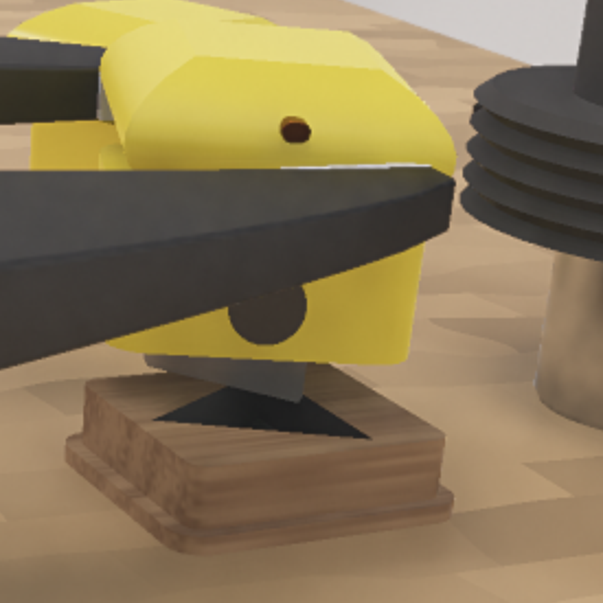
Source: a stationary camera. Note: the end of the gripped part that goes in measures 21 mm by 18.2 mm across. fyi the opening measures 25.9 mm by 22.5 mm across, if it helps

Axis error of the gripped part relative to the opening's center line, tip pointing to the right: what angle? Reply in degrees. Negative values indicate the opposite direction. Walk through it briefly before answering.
Tip at (240, 371)
30 mm back along its center line: (266, 128)
If it were straight, that would be at (262, 126)
The difference has a component of 4.5 px to the right
At about 8.54 px/mm, that's 4.5 / 8.54 = 0.5 mm
Its back end leans asin(0.5 / 30) = 1° that way, so its tip points to the left
Answer: -1
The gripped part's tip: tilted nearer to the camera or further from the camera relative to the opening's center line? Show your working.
Tip at (240, 371)
30 mm back along its center line: (266, 128)
If it were straight, that would be at (262, 126)
The difference has a component of 1.5 px nearer to the camera
At about 1.72 px/mm, that's 1.5 / 1.72 = 0.9 mm
Its back end leans asin(0.9 / 30) = 2° that way, so its tip points further from the camera
Answer: Further
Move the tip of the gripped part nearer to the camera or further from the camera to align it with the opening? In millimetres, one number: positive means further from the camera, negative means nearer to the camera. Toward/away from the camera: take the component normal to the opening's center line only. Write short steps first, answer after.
Tip at (240, 371), opening at (263, 408)
Gap along the axis ≈ 0.5 mm
Pushed straight in, it lands at (239, 375)
Its miss has a component of 31.2 px further from the camera
Scale that way ≈ 2.64 px/mm
Offset = 31.2 / 2.64 = 11.8 mm
Answer: -11.8
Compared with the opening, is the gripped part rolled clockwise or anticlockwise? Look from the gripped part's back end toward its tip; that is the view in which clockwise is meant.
Clockwise
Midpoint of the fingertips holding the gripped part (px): (324, 138)
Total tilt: 2°
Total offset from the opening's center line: 12.2 mm
